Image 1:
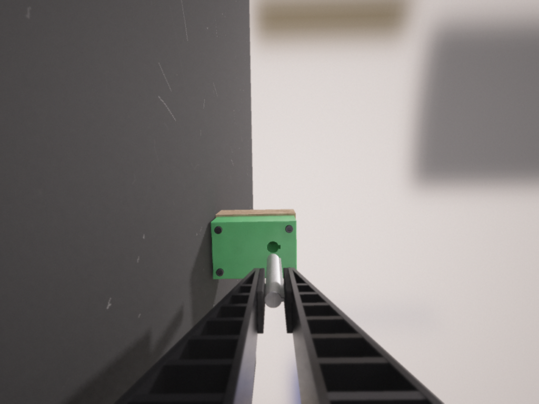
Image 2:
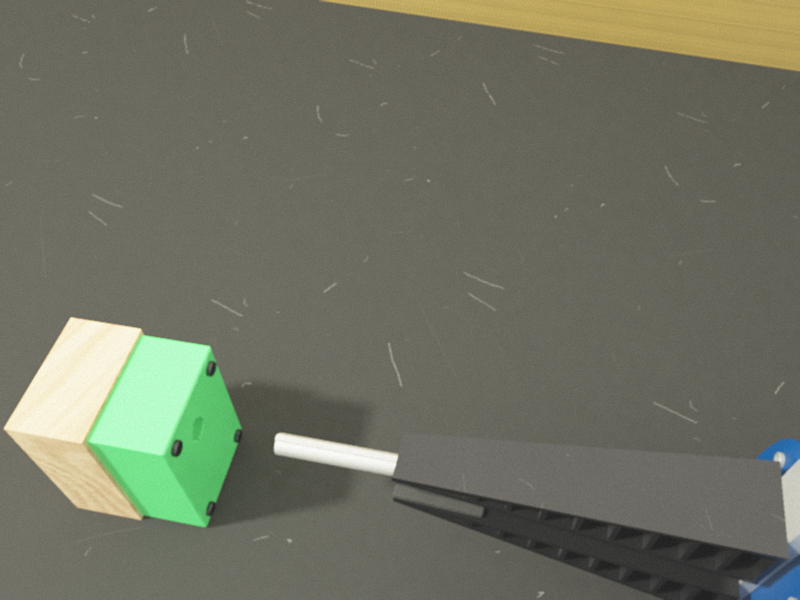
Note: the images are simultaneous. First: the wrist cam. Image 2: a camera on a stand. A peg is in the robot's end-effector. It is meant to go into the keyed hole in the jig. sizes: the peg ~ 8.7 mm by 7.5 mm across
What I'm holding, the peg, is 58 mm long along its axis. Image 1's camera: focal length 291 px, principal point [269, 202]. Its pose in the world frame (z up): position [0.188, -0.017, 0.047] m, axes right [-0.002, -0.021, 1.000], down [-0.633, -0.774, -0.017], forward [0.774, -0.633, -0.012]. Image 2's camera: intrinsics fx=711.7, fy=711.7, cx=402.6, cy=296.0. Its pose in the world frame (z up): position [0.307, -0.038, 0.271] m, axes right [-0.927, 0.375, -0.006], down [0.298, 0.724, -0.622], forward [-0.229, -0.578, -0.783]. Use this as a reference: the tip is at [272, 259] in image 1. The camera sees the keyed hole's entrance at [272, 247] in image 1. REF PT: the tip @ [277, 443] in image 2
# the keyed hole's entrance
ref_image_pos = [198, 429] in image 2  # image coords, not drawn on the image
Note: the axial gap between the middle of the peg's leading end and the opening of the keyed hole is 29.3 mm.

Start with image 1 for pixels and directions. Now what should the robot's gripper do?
It's lined up and straight, so slide it straight in.

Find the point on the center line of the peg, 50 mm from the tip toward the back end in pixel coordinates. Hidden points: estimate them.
[273, 292]

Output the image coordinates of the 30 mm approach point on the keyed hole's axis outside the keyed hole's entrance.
[272, 259]

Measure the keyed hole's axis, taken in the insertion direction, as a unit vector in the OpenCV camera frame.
[0.01, -0.11, 0.99]

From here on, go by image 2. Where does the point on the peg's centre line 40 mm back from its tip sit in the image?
[390, 464]

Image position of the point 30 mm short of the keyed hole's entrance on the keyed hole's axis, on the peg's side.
[279, 443]

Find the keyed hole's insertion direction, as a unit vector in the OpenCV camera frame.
[-0.98, -0.15, 0.12]

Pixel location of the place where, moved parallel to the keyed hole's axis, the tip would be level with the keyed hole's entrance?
[198, 429]

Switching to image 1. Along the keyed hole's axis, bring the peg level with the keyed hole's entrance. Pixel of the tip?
[272, 247]

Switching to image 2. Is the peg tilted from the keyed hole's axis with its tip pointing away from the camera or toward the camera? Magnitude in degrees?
0°

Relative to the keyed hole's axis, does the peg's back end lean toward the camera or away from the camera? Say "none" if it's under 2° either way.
none
